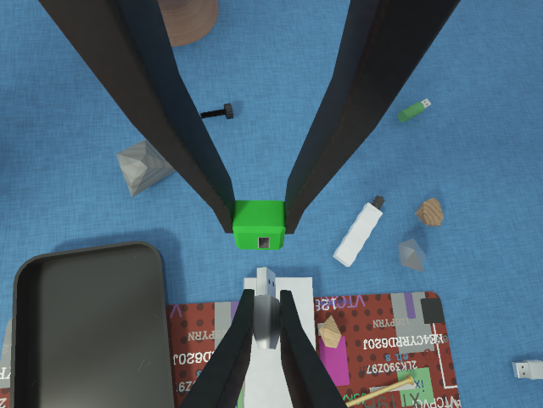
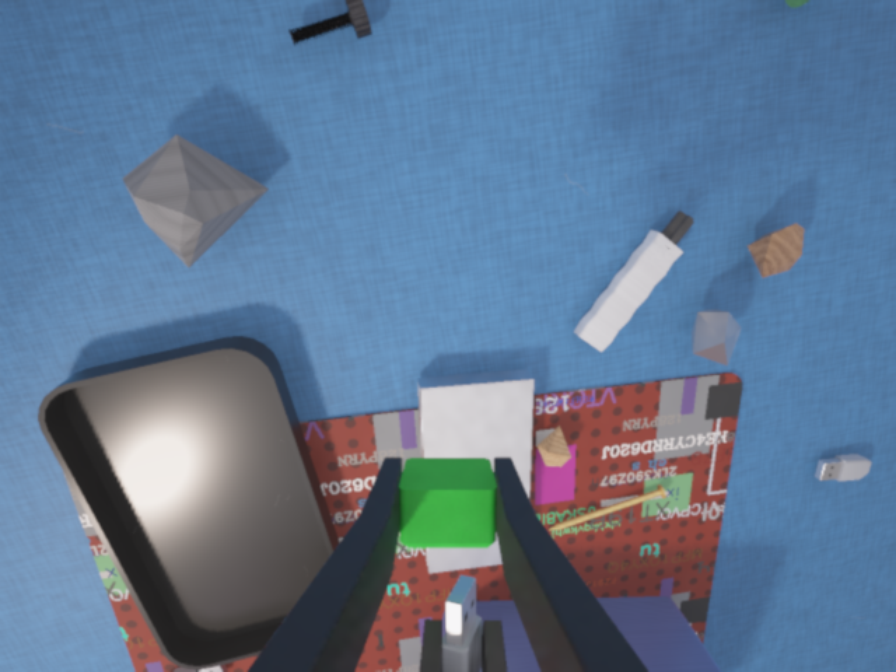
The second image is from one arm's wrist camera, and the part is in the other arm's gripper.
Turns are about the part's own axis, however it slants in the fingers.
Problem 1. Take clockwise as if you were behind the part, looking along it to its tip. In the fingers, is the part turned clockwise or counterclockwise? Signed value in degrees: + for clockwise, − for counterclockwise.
-21
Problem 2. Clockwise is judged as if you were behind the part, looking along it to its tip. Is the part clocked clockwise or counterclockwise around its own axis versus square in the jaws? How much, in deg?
counterclockwise, 21 deg
